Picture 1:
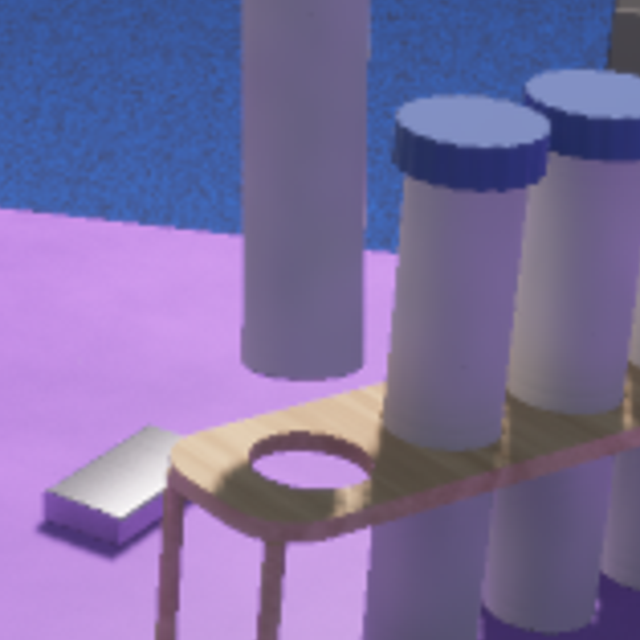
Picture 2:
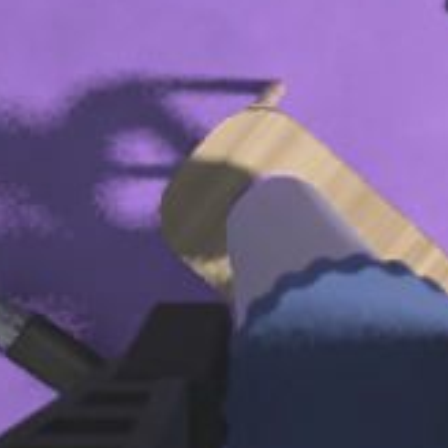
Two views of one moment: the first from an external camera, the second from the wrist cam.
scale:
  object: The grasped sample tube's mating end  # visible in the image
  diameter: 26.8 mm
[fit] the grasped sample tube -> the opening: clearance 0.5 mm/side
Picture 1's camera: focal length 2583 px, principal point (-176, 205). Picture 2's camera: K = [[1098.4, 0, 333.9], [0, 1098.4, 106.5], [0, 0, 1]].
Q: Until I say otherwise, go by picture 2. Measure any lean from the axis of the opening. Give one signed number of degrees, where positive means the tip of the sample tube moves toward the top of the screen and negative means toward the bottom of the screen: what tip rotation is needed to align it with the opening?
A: 5.3
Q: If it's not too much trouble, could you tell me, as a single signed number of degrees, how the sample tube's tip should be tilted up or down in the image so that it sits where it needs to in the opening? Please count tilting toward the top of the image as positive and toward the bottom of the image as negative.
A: +5.3°
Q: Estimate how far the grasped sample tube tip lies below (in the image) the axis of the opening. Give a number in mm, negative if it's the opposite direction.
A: -4
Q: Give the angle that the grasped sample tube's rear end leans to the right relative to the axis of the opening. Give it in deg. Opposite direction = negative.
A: 9.5
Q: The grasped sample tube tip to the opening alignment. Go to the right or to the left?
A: left
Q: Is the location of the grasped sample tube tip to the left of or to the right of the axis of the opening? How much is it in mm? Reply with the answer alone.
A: right, 3 mm
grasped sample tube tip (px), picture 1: (302, 367)
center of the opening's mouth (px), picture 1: (311, 459)
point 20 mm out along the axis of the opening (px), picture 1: (317, 378)
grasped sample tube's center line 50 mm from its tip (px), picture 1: (304, 144)
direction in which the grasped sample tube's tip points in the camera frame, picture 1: [0.03, 0.98, 0.19]
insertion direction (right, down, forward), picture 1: [-0.01, 0.93, 0.37]
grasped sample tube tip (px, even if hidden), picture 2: (282, 232)
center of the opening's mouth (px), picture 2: (279, 227)
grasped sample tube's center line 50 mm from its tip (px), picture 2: (301, 273)
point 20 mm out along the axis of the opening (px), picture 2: (271, 247)
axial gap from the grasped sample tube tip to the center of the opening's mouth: 21 mm
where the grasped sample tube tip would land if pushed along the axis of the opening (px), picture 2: (290, 212)
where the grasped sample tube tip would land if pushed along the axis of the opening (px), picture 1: (295, 451)
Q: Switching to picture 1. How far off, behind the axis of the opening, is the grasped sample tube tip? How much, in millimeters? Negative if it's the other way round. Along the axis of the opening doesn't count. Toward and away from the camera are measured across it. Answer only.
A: 3
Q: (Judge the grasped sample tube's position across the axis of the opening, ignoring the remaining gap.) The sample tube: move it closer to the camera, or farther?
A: Closer
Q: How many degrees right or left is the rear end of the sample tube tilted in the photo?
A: 4.1° left.
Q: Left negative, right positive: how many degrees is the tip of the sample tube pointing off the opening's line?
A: 4.1°
